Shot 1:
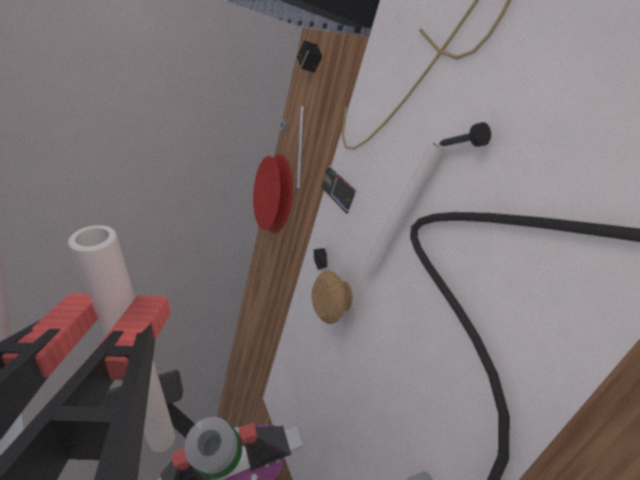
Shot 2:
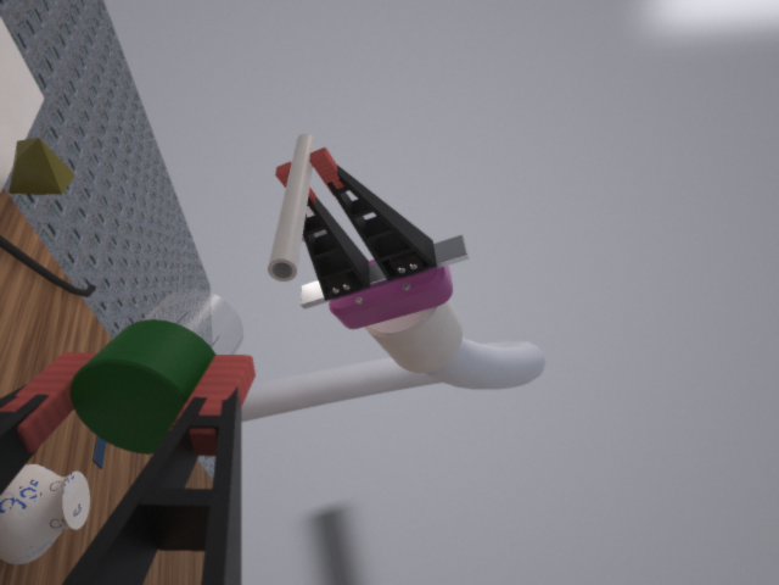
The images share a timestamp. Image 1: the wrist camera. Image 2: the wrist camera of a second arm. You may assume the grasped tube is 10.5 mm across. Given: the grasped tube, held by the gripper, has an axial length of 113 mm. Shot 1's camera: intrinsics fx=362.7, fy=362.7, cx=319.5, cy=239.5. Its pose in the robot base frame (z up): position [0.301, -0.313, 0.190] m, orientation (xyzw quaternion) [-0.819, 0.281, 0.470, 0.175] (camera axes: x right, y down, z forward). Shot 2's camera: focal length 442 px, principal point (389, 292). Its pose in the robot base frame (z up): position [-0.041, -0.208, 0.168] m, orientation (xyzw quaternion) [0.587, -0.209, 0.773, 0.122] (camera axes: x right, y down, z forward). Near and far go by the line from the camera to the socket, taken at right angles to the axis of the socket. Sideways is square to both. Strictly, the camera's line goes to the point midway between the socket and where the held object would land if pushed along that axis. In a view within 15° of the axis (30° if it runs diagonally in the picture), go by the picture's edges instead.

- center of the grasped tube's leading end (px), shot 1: (162, 439)
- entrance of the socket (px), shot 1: (209, 442)
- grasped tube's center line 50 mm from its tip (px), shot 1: (140, 376)
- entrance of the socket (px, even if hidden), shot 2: (201, 326)
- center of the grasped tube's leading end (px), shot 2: (282, 270)
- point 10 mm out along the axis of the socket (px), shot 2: (215, 309)
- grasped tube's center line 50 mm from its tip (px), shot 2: (295, 200)
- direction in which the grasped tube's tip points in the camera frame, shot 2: [0.06, 0.66, -0.75]
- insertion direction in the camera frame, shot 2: [-0.07, 0.47, -0.88]
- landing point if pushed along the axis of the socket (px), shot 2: (247, 323)
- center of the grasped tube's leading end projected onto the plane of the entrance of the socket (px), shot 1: (181, 449)
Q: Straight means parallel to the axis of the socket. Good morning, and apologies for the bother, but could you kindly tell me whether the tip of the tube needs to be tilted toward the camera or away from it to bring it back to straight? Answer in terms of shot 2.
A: Toward
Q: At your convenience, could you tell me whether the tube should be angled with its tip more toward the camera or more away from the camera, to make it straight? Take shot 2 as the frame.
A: Toward
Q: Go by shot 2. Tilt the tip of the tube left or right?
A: Left
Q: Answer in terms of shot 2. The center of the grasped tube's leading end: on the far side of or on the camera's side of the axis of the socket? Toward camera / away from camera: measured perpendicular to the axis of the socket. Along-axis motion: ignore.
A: camera's side
